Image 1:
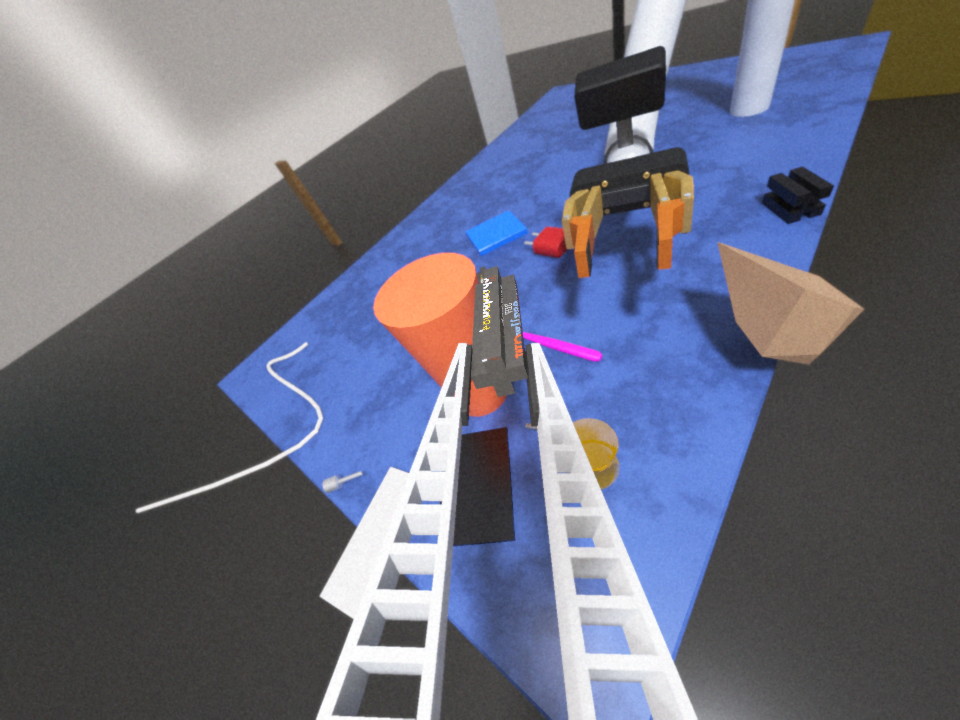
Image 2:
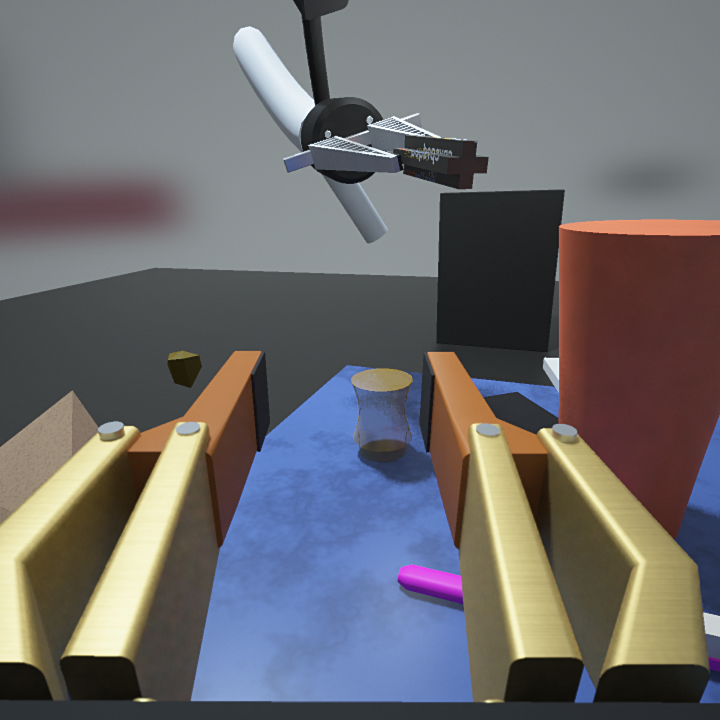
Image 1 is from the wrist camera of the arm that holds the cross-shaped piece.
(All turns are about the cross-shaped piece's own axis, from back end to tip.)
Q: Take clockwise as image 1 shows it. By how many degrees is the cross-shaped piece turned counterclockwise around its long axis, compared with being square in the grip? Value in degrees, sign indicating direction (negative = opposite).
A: 16.5
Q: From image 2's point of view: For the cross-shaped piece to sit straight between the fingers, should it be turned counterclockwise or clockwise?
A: counterclockwise
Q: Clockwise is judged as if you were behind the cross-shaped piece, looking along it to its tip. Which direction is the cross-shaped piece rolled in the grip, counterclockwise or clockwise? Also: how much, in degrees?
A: counterclockwise, 16.5°
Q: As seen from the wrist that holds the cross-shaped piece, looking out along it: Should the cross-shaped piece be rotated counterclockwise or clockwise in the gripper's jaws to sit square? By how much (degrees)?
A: clockwise, 16.5°
